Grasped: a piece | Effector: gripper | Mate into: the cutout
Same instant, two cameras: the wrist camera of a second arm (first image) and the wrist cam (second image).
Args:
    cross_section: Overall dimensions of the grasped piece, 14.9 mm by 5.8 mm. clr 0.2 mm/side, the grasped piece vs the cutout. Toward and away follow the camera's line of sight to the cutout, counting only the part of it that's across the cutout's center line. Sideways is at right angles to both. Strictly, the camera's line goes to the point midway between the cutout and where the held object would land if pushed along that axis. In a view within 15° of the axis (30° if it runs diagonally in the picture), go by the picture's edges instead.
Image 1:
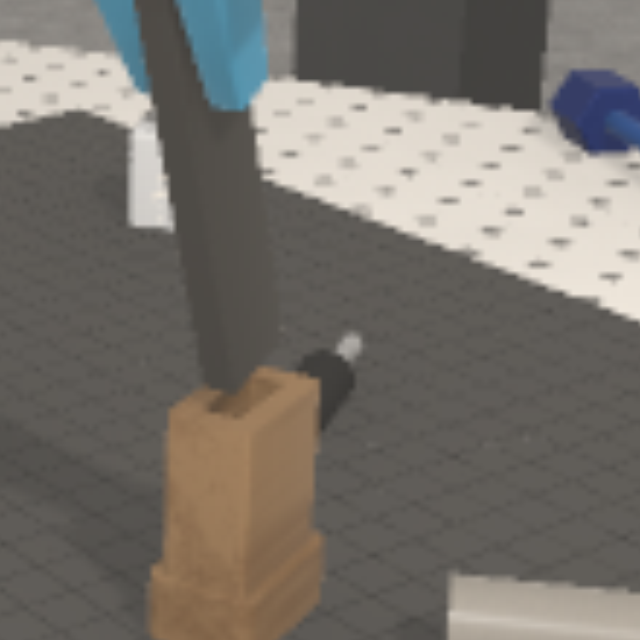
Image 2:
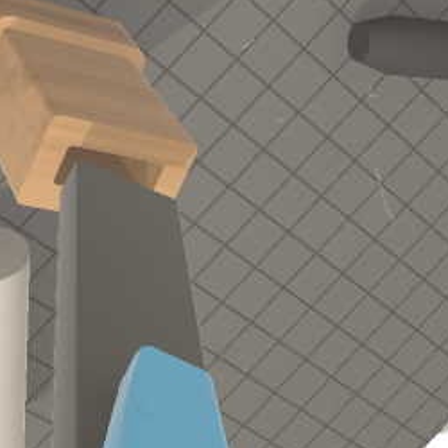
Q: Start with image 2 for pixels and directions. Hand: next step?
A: Tilt the piece's tail end 12° to the right and 15° away from the viewer, pivoting on its tip. Roll it 3° anticlockwise, as seen from its tail end. Shift the piece 1 mm away from the viewer. Then slide it straight in.
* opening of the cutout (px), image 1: (244, 396)
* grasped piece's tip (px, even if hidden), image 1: (244, 361)
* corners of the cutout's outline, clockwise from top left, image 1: (201, 409), (250, 374), (286, 383), (239, 419)
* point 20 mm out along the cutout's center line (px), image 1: (250, 270)
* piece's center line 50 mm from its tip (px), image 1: (197, 76)
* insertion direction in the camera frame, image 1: [0.03, 0.92, 0.39]
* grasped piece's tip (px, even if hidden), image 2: (118, 196)
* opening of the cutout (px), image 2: (109, 174)
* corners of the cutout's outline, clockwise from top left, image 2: (69, 144), (165, 164), (148, 201), (51, 183)
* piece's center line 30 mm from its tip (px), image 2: (127, 321)
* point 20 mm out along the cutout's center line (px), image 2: (161, 259)
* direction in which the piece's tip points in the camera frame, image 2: [-0.09, -0.26, 0.96]
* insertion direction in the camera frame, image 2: [-0.38, -0.37, 0.85]
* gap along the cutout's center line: 6 mm
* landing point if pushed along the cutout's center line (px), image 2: (104, 173)
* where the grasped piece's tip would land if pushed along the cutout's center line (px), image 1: (242, 398)
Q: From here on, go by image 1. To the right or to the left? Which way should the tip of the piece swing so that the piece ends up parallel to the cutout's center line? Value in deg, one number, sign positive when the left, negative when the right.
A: 9
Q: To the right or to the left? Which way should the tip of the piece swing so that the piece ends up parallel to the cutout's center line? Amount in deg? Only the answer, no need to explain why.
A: left, 9°
